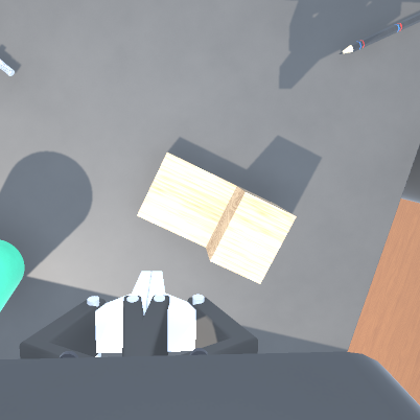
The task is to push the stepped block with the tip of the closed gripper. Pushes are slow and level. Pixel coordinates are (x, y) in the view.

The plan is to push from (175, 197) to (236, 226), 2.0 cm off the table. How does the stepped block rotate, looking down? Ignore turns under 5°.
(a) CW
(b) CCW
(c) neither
c
